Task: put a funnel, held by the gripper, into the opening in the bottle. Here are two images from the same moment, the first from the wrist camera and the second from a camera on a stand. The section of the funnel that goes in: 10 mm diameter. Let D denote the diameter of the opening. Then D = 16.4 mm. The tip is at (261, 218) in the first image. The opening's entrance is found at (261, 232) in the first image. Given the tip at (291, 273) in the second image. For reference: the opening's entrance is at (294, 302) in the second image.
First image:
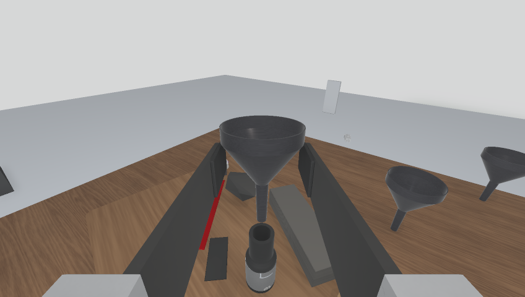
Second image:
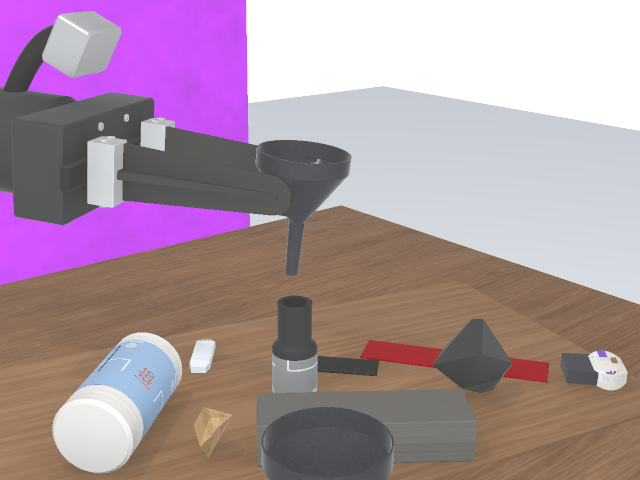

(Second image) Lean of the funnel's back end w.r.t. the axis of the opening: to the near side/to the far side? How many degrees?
1 deg to the near side

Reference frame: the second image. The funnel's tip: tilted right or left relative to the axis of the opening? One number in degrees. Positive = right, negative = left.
-6

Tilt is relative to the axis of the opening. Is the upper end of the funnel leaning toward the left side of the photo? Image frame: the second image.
No

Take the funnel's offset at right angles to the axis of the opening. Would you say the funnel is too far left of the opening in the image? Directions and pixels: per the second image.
Yes

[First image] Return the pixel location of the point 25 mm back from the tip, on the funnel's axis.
(261, 192)

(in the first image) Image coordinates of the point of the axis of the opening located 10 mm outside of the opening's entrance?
(261, 224)

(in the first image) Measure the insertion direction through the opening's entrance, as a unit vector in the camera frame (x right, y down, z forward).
[-0.02, 0.88, 0.47]

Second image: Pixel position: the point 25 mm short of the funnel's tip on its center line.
(295, 235)

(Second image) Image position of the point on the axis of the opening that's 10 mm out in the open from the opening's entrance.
(294, 287)

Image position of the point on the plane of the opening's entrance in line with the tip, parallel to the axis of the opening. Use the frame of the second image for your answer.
(291, 301)

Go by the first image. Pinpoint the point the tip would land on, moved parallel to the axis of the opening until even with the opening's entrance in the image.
(261, 235)

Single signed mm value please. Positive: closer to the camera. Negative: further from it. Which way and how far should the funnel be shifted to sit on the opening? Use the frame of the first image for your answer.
-2.3

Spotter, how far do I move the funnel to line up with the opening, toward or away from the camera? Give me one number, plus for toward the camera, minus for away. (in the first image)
-2.3 mm
